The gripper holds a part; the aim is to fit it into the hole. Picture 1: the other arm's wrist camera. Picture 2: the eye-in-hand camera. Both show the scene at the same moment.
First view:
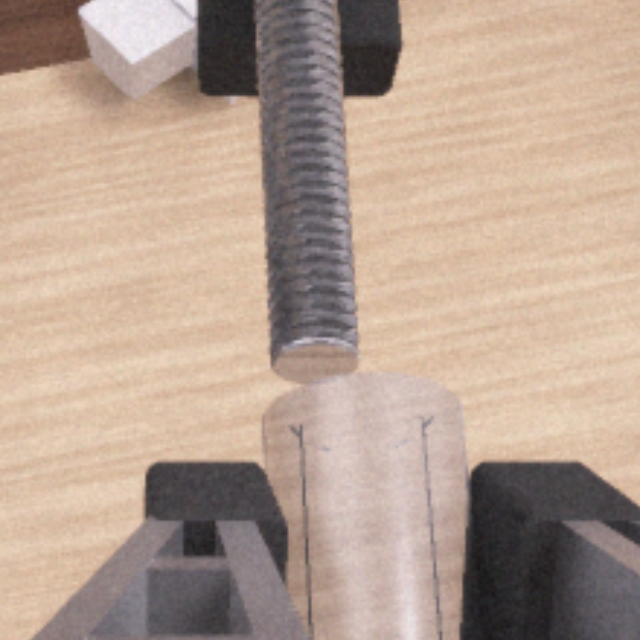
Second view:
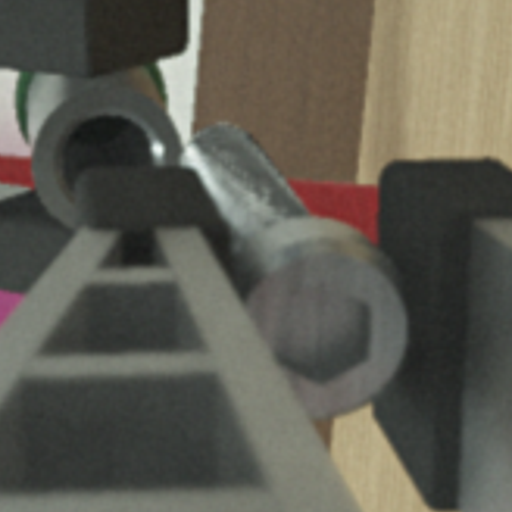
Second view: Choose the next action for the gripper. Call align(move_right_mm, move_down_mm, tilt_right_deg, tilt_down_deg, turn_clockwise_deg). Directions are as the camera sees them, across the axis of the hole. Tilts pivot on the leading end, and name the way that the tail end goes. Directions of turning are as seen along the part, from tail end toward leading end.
align(-10.1, 2.1, 0, 0, 0)
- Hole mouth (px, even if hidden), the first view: (361, 419)
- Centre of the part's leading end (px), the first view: (315, 365)
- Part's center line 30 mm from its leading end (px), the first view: (300, 80)
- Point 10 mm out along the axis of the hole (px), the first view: (353, 307)
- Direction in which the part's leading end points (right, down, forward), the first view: [0.00, 0.93, -0.37]
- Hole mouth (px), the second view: (108, 162)
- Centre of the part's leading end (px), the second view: (221, 163)
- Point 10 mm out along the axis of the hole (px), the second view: (114, 184)
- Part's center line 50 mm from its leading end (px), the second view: (313, 319)
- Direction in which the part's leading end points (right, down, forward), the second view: [-0.01, -0.27, 0.96]
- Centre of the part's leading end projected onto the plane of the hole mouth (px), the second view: (208, 142)
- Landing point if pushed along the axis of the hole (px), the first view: (321, 473)
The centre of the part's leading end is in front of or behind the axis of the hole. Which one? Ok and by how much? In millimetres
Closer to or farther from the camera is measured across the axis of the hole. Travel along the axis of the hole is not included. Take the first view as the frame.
Behind, 9.7 mm
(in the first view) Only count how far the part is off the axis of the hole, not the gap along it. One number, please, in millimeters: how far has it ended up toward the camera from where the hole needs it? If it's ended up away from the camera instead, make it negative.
-9.7 mm
